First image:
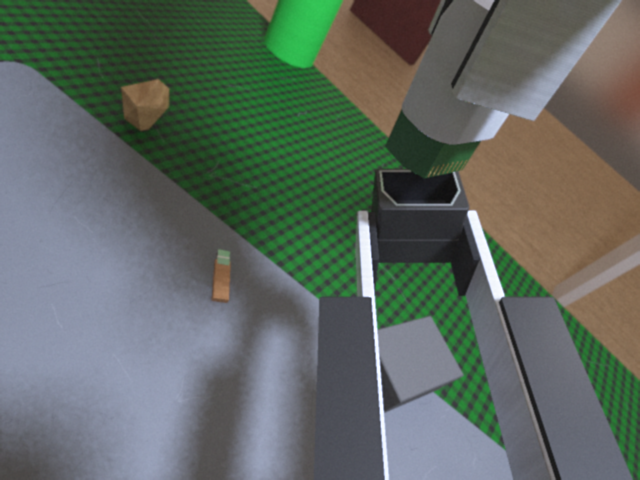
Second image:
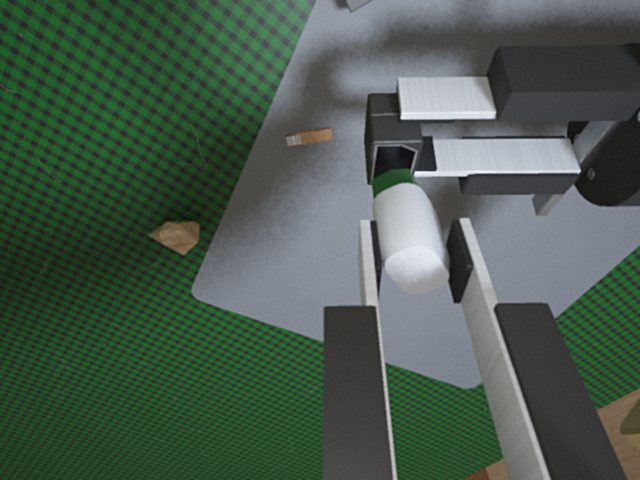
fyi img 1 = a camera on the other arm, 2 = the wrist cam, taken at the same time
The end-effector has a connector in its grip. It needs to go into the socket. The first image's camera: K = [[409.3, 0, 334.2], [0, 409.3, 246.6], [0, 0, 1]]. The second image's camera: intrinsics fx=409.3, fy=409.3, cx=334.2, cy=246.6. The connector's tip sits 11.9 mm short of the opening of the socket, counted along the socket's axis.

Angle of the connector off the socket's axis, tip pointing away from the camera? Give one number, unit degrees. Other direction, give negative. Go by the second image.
16
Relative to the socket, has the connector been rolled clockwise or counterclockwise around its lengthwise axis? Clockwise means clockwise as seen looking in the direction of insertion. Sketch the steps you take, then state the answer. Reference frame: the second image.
Across its tip, its midline runs from [384, 198] to [418, 182]
Matched to the socket, that would run from [382, 191] to [419, 190]
So it's rolled about 32° counterclockwise
=> counterclockwise
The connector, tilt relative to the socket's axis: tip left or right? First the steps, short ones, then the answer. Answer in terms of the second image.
Tip at [401, 190]
30 mm back along its center line: [412, 249]
If it were straight, that would be at [409, 263]
The difference has a component of 4.4 px right
At about 3.08 px/mm, that's 4.4 / 3.08 = 1.4 mm
Its rear end leans asin(1.4 / 30) = 3° that way, so its tip points left
=> left
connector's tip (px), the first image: [427, 158]
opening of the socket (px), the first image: [420, 187]
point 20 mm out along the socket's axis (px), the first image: [432, 128]
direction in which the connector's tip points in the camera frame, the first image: [-0.28, 0.64, 0.72]
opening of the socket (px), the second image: [393, 165]
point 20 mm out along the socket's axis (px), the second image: [398, 209]
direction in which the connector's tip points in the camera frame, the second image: [-0.01, -0.73, 0.69]
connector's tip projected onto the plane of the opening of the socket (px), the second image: [398, 165]
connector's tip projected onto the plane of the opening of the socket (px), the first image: [420, 191]
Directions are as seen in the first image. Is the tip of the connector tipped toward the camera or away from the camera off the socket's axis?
toward
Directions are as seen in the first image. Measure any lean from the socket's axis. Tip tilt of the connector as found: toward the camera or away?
As found, the tip is tilted 5° toward the camera.
